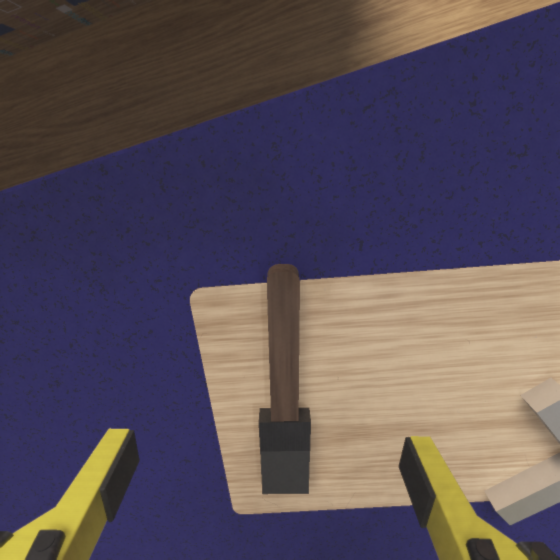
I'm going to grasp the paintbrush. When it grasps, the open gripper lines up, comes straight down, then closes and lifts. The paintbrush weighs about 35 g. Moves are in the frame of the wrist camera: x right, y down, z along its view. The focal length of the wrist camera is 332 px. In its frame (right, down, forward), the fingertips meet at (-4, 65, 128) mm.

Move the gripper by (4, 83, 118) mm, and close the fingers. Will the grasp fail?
No.
